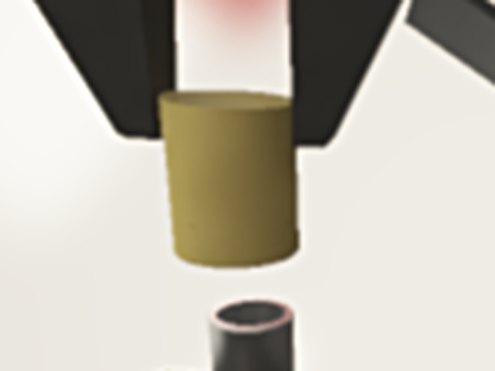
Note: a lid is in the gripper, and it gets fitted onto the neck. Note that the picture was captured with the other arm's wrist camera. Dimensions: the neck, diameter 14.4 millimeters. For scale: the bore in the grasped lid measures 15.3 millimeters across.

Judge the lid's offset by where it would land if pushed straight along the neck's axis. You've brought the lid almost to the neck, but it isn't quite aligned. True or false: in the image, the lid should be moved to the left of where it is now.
False
